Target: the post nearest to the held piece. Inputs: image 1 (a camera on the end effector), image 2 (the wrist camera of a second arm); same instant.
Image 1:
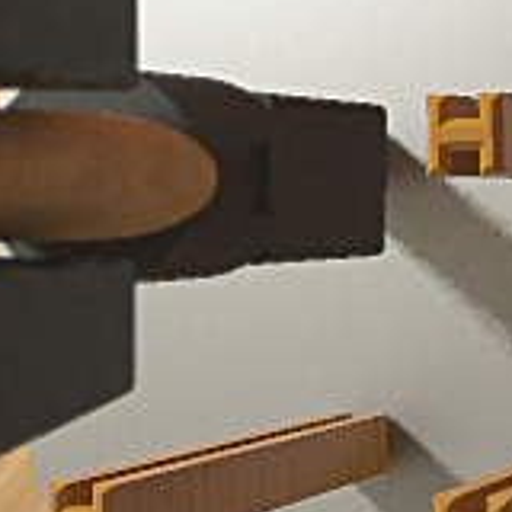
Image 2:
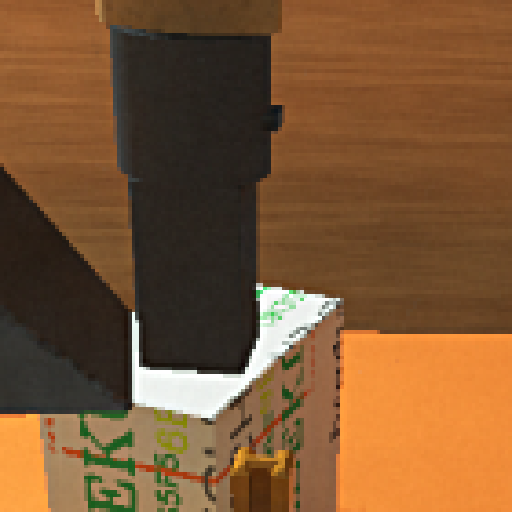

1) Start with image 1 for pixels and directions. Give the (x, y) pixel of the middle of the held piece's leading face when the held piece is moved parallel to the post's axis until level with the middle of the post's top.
(390, 180)

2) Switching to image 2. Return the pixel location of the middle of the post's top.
(263, 458)

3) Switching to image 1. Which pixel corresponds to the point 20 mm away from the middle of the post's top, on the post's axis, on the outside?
(365, 127)

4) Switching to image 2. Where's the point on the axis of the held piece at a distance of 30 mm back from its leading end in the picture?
(191, 68)

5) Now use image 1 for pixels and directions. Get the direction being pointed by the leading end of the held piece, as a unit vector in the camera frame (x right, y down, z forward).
[0.35, 0.01, 0.94]

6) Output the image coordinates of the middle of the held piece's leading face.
(318, 179)

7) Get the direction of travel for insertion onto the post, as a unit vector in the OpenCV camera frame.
[0.35, 0.01, 0.94]

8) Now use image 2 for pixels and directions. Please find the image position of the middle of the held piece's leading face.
(200, 353)

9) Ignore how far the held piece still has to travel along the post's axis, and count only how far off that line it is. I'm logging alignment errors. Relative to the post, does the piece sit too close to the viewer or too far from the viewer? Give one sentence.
It sits too close to the viewer.

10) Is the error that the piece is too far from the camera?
No

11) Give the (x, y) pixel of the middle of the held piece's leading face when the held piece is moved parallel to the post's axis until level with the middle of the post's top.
(204, 468)

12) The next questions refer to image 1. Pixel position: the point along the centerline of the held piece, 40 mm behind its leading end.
(35, 175)

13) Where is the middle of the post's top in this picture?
(461, 134)

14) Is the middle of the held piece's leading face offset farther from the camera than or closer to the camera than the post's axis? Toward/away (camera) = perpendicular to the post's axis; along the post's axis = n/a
farther
